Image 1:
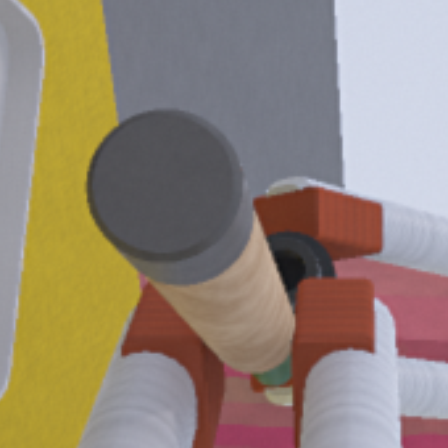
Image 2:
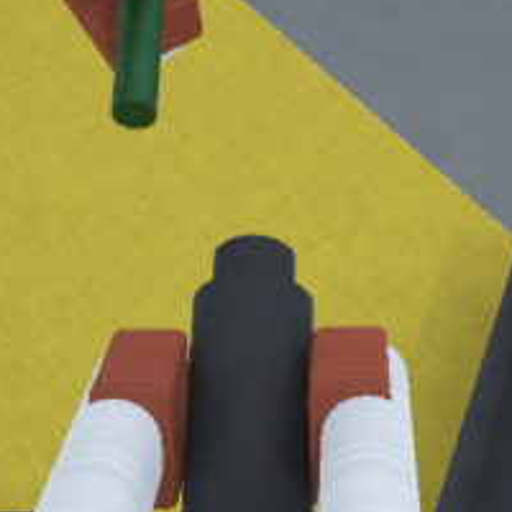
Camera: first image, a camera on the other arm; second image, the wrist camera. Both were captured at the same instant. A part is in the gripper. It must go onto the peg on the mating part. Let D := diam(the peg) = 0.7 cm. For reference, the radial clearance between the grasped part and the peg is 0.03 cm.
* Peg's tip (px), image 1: [273, 363]
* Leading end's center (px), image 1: [283, 270]
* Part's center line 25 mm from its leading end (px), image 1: [295, 293]
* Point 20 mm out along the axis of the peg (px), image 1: [281, 377]
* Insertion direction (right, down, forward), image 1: [-0.01, -0.12, -0.99]
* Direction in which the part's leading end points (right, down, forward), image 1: [-0.03, -0.12, -0.99]
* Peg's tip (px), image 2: [133, 115]
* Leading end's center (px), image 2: [254, 257]
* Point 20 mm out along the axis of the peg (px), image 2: [125, 224]
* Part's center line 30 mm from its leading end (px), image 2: [249, 442]
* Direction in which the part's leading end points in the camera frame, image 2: [-0.02, -0.88, 0.48]
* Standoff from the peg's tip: 26.0 mm
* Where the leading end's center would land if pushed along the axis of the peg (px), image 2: [258, 113]
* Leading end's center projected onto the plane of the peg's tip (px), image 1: [273, 240]

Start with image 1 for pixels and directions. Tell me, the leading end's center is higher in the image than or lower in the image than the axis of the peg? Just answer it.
Higher
